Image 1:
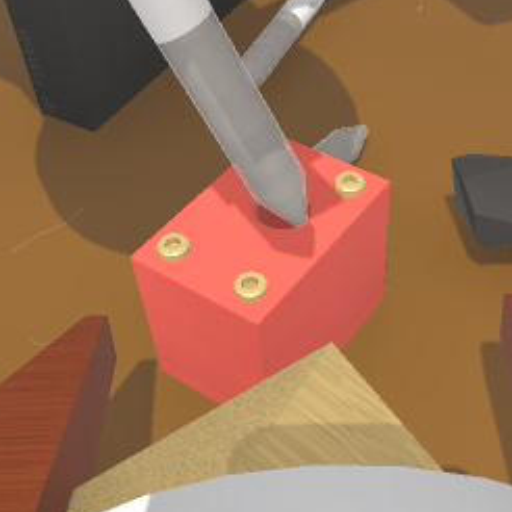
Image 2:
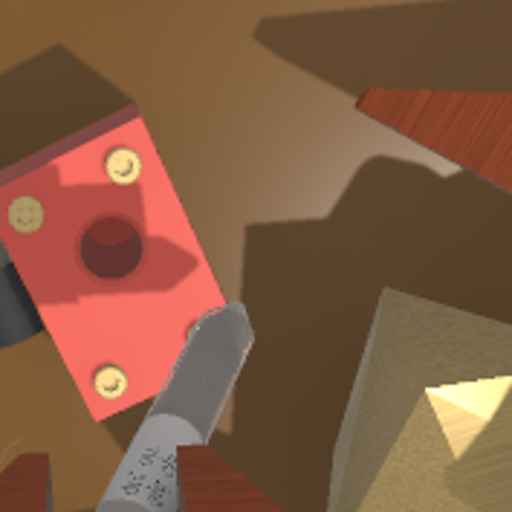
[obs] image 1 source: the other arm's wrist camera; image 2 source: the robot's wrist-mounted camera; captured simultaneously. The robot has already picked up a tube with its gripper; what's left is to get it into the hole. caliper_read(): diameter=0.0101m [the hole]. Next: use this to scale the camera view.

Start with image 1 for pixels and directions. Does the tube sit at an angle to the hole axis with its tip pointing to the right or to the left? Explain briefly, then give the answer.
Tip at [301, 222]
30 mm back along its center line: [202, 57]
If it were straight, that would be at [293, 52]
The difference has a component of 92.1 px to the left
At about 7.6 px/mm, that's 92.1 / 7.6 = 12.1 mm
Its back end leans asin(12.1 / 30) = 24° that way, so its tip points to the right
=> Right
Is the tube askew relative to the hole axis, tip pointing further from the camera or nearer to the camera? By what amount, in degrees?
Nearer, 10°
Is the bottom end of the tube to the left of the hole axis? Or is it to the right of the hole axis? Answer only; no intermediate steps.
Right
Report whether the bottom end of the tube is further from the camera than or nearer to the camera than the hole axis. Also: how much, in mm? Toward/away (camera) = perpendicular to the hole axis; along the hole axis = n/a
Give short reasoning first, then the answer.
Tip at [301, 222], hole at [282, 206]
Gap along the axis ≈ 14.4 mm
Pushed straight in, it lands at [304, 284]
Its miss has a component of 79.2 px nearer to the camera
Scale that way ≈ 4.03 px/mm
Offset = 79.2 / 4.03 = 19.7 mm
=> Nearer, 19.7 mm
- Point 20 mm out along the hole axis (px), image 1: [276, 116]
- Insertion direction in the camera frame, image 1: [0.04, 0.64, 0.77]
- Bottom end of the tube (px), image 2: [237, 307]
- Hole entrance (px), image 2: [111, 249]
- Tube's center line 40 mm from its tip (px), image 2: [159, 464]
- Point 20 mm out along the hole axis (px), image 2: [111, 275]
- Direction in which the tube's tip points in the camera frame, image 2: [0.33, -0.60, 0.73]
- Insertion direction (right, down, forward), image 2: [0.00, -0.36, 0.93]
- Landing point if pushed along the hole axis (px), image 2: [228, 286]
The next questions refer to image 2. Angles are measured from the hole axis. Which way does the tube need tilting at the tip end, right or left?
Left
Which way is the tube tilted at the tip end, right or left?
Right
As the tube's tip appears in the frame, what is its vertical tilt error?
Tip tilted up
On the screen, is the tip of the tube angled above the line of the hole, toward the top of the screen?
Yes
